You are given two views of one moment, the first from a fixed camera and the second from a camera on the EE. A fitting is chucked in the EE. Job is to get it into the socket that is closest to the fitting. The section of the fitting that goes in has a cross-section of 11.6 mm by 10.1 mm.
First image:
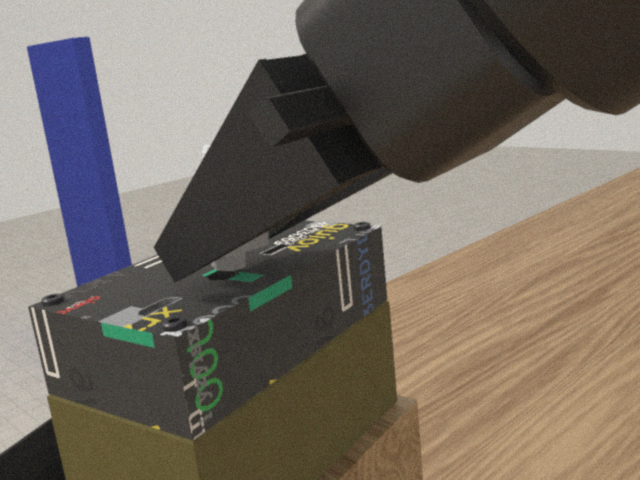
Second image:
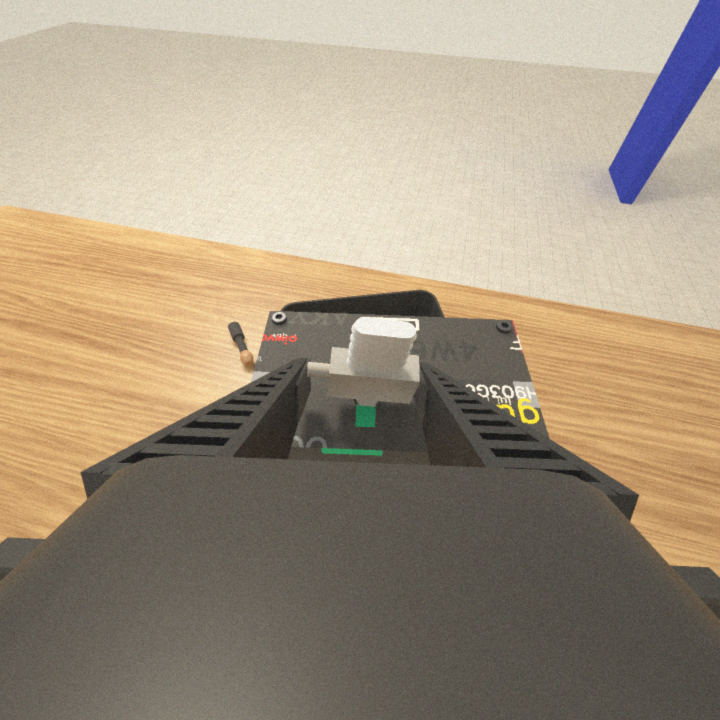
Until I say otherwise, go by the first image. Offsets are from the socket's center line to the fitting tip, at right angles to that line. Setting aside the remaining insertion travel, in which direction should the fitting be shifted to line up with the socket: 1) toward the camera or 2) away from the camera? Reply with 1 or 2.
2
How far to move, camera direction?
0.8 mm away from the camera.
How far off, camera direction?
0.8 mm too close to the camera.
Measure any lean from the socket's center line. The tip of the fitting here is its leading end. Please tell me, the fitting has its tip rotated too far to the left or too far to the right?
Too far to the left.
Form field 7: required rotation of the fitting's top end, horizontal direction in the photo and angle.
Left, 7°
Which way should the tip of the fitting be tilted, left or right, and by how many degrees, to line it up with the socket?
Right, 7 degrees
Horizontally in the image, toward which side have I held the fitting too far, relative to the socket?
The right.
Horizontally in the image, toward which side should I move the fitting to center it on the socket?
The left.
